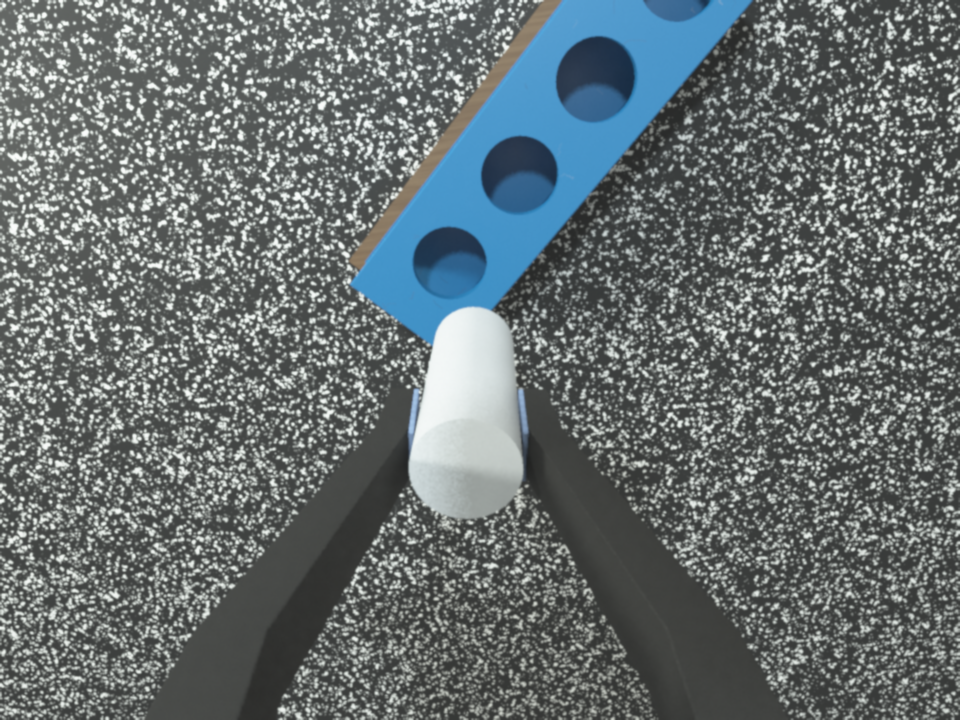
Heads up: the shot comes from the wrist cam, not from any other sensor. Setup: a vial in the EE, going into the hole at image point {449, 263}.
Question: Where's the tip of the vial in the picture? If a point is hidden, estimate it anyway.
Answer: (473, 343)

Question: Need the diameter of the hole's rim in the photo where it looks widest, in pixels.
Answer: 75 px

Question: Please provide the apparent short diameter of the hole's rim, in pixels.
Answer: 72 px

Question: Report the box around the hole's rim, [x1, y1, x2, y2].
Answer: [412, 226, 486, 299]

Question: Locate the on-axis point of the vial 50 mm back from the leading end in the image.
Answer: (469, 420)

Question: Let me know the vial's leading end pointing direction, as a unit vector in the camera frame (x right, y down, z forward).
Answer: [0.01, -0.36, 0.93]

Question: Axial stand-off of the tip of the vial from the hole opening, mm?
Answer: Unclear from nearly end-on: probably 22 to 48 mm. A side view would help.

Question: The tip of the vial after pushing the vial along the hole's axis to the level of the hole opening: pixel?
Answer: (476, 300)

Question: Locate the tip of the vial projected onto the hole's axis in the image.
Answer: (441, 300)

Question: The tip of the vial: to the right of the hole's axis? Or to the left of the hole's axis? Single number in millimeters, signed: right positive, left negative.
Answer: +11

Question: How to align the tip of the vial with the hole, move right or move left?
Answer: Left

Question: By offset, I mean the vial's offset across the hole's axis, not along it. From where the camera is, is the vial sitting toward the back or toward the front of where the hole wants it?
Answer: back

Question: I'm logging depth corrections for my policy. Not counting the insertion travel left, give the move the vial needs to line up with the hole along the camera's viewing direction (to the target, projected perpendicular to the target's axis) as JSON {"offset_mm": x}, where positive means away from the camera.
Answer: {"offset_mm": -12}

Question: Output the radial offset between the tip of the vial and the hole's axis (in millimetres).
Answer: 16 mm

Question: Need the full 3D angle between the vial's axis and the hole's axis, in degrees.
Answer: 0°
